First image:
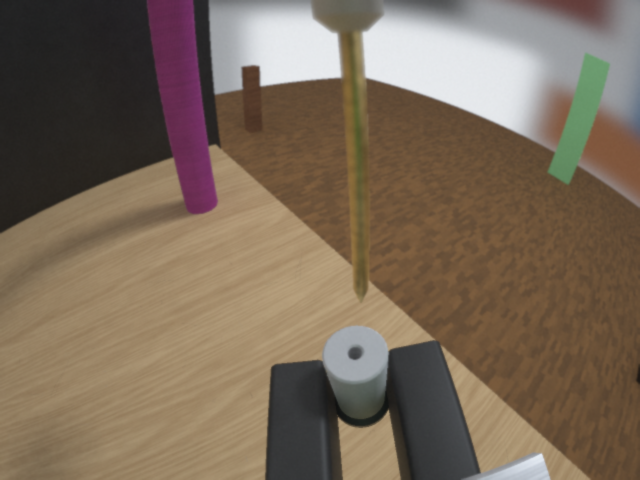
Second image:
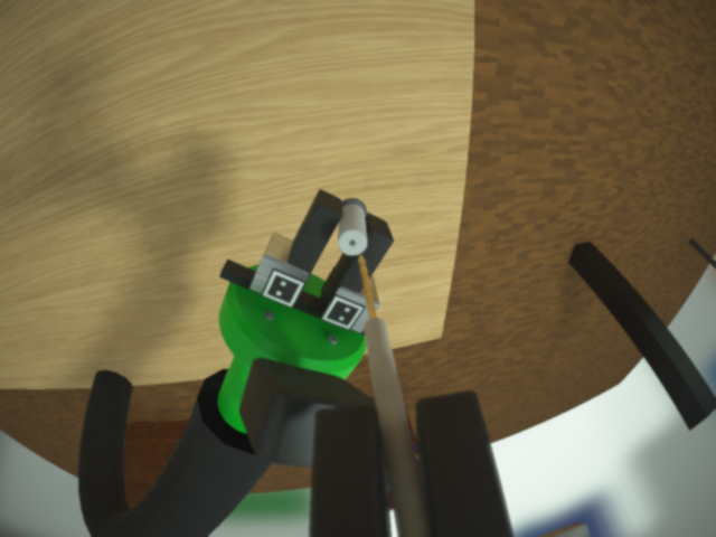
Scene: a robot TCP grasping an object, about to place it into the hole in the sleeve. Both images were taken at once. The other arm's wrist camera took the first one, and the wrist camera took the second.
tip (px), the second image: [360, 255]
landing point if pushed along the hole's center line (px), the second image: [359, 240]
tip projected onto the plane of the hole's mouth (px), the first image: [363, 338]
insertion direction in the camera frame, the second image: [-0.02, -0.57, 0.82]
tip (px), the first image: [360, 302]
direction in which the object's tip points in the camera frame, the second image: [-0.10, -0.56, 0.82]
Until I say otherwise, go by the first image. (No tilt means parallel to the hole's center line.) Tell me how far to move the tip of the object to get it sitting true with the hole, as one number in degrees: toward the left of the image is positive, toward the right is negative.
-3°
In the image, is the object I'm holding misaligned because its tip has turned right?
No
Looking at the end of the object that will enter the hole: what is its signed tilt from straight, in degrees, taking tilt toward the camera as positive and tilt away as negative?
3°
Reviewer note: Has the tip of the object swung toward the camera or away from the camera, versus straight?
The tip has swung 3° toward the camera.
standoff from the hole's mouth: 11.3 mm
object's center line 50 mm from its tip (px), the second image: [380, 357]
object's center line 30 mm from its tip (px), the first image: [354, 96]
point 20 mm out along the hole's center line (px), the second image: [352, 271]
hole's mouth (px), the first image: [354, 352]
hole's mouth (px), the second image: [352, 243]
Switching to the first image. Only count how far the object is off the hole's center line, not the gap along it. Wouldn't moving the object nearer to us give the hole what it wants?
Yes
